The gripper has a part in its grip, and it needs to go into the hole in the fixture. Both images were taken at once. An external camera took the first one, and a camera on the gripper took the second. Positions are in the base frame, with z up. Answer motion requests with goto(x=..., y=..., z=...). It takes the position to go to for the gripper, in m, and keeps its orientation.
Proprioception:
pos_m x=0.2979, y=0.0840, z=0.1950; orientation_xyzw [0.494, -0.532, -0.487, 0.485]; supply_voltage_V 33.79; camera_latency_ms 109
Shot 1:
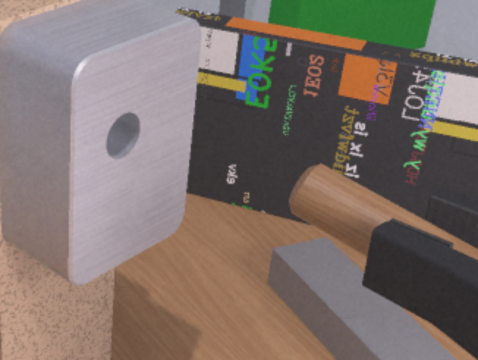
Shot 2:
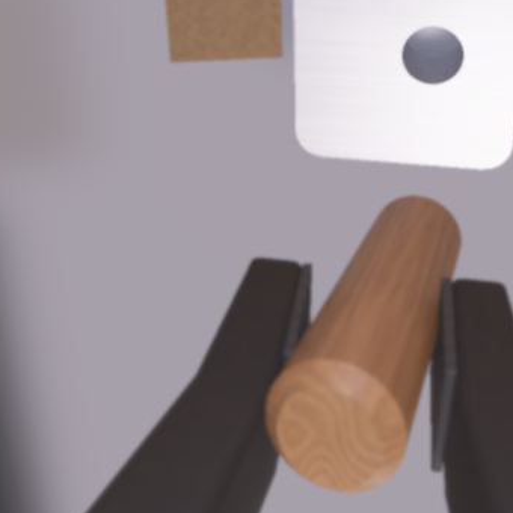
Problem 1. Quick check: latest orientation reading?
[0.494, -0.532, -0.487, 0.485]
